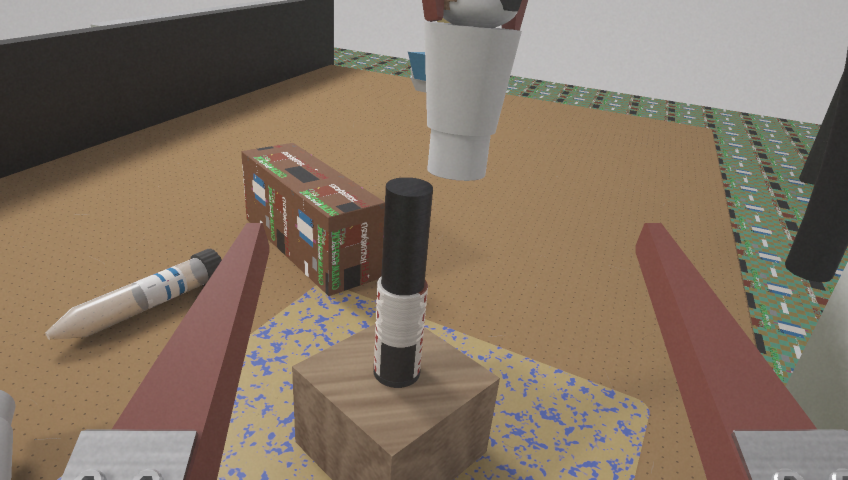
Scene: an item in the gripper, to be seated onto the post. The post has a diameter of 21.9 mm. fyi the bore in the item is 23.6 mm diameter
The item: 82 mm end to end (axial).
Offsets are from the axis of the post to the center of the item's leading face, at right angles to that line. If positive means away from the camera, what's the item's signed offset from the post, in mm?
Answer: +12.9 mm
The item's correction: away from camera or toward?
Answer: Toward the camera.
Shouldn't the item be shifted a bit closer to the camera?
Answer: Yes
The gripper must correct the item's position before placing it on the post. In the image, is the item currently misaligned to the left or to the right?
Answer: To the right
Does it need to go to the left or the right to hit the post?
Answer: left
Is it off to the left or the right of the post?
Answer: right
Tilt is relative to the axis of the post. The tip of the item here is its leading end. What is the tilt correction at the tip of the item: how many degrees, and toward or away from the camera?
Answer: 6.9° away from the camera
